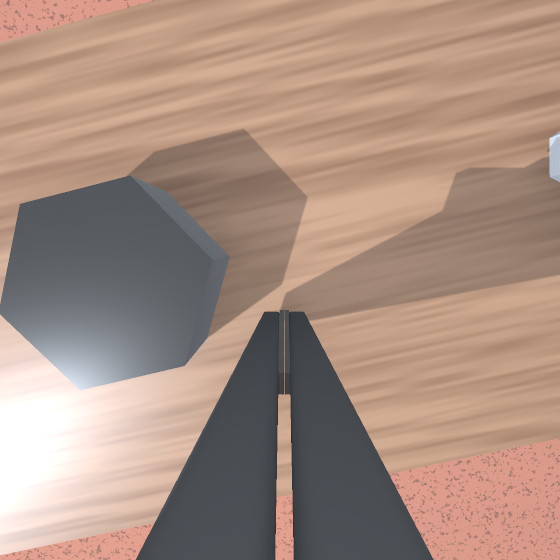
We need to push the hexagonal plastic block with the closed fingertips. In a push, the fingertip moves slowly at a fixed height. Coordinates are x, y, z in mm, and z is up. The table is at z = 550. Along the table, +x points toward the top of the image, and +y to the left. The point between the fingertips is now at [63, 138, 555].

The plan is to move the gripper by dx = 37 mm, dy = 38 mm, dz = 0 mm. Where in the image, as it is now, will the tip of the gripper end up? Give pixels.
[185, 226]

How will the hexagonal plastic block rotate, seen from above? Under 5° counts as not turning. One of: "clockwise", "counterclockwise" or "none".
counterclockwise
